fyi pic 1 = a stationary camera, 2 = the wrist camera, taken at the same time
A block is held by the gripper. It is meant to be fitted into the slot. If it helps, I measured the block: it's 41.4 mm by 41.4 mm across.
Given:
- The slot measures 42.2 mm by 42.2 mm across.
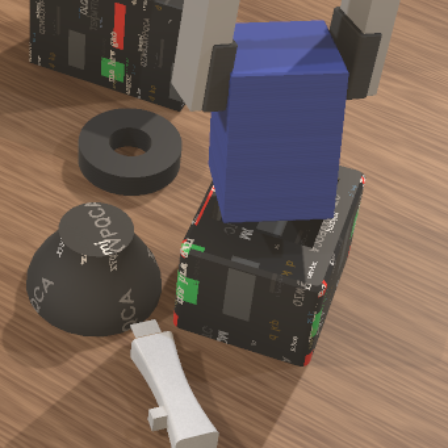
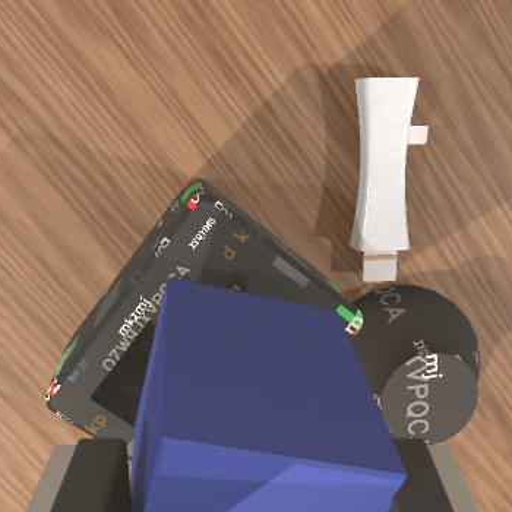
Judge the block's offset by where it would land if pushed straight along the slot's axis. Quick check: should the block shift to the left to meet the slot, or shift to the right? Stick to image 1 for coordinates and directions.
It should shift to the right.
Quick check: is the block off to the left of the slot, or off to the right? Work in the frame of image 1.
It's off to the left.
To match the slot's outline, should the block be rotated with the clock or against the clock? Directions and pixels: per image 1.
with
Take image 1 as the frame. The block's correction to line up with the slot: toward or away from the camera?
Away
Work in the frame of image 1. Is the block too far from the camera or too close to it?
Too close to the camera, by 11.3 mm.
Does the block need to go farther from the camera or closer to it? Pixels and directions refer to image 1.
Farther from the camera, by 11.3 mm.
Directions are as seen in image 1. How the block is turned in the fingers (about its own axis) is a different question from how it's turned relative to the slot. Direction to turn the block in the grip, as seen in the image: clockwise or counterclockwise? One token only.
counterclockwise
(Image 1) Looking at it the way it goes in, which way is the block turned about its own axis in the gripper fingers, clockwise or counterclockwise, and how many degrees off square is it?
15° clockwise
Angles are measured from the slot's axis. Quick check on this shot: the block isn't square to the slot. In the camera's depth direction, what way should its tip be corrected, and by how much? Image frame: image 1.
Away from the camera, 11°
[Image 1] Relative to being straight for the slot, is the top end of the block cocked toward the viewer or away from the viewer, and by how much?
Away from the viewer, 11°
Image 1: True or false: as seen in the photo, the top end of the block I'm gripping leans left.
True
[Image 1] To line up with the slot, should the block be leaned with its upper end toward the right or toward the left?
Its upper end should be leaned toward the right.
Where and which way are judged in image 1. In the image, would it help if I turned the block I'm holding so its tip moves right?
No
